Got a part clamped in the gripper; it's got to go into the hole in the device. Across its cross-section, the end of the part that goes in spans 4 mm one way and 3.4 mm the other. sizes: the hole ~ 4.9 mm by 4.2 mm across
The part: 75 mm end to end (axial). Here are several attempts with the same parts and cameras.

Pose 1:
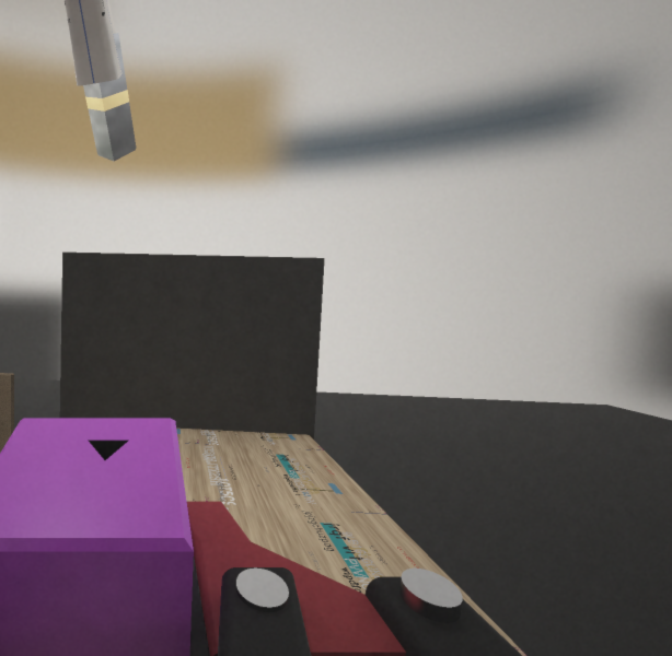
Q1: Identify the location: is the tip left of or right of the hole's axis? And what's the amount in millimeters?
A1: 1.6 mm right
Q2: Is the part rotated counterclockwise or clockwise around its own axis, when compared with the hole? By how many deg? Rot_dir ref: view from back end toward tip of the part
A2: 3° clockwise
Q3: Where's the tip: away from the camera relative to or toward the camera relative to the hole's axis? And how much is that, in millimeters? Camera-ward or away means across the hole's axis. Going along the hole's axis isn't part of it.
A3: 2.0 mm away
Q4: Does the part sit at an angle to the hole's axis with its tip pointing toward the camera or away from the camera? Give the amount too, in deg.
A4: 20° away
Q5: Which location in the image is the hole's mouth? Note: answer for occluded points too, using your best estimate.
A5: [107, 446]

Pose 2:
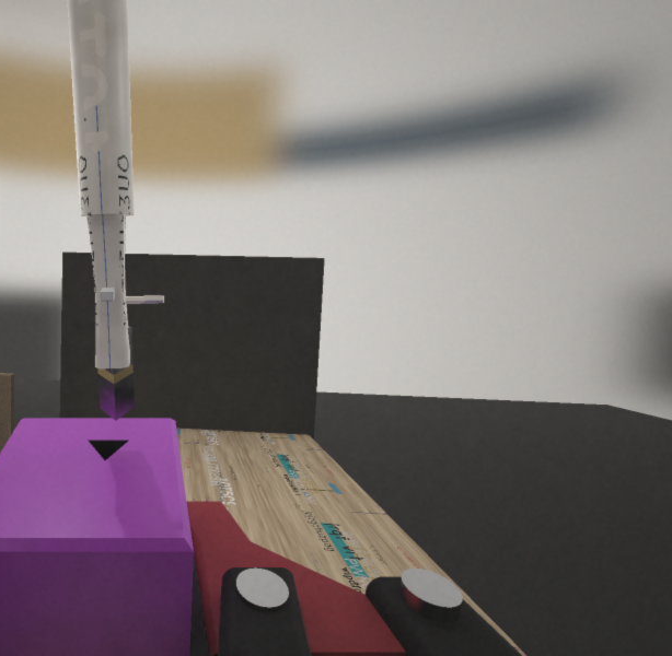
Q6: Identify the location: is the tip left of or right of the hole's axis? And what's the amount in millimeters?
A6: 1.1 mm right
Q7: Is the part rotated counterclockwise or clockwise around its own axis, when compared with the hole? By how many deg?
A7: 1° counterclockwise
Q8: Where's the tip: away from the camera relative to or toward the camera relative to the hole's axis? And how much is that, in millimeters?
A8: 1.0 mm away
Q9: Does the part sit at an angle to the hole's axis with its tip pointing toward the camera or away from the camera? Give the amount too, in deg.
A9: 2° toward
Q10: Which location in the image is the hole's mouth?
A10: [107, 446]

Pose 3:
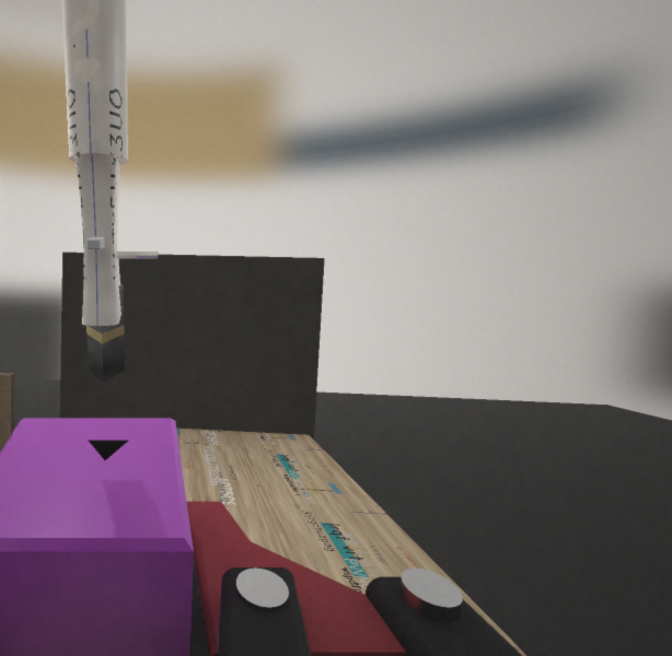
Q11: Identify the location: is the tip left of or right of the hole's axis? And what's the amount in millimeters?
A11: 0.0 mm
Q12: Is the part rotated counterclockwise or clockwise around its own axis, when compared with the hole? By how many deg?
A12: 0°
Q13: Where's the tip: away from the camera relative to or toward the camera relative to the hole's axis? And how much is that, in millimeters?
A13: 0.0 mm
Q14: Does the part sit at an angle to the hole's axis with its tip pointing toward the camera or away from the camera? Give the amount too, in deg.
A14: 0°
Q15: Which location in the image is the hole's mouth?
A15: [107, 446]

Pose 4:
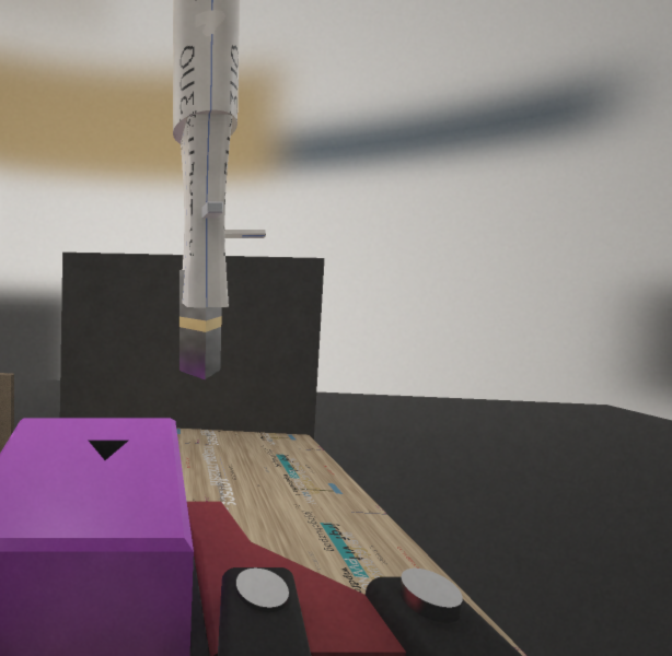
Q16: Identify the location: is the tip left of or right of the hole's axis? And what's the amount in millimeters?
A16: 9.5 mm right
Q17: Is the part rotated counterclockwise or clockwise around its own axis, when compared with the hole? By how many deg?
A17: 0°
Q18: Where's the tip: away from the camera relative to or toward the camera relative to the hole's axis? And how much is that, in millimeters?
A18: 5.0 mm toward
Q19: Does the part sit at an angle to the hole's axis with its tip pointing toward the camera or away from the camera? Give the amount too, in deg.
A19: 7° toward
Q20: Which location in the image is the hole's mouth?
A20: [107, 446]
